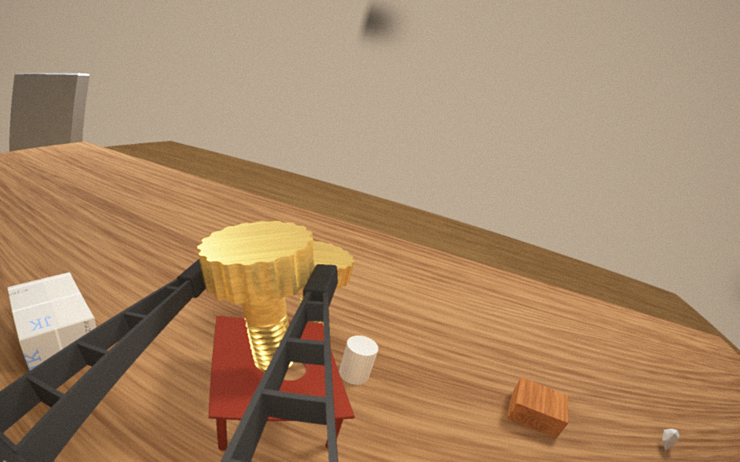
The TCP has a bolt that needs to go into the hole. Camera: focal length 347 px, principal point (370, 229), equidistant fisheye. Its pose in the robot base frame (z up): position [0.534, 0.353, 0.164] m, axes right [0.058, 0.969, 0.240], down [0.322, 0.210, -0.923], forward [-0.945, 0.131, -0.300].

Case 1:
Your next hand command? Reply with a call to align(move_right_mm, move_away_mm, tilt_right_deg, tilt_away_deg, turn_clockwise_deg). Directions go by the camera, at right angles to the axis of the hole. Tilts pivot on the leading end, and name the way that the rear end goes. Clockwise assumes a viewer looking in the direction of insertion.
align(6.7, 11.3, 14, 0, 0)

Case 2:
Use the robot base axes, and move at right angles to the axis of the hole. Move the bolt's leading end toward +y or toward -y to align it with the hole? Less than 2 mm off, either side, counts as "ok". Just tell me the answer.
+y

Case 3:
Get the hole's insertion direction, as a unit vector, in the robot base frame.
[0.00, 0.00, -1.00]

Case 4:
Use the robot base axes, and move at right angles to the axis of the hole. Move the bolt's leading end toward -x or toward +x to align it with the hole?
-x

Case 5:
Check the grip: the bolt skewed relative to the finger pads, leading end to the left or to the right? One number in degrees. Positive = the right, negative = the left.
0

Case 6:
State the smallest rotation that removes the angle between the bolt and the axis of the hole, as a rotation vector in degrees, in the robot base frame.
[-14, -1, 0]
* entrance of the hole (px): (287, 365)
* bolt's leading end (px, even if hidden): (274, 361)
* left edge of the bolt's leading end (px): (256, 361)
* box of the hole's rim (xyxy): [268, 353, 306, 379]
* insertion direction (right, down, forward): [-0.24, 0.92, 0.30]
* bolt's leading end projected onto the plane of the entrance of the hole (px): (272, 377)
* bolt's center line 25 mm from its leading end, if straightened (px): (279, 321)
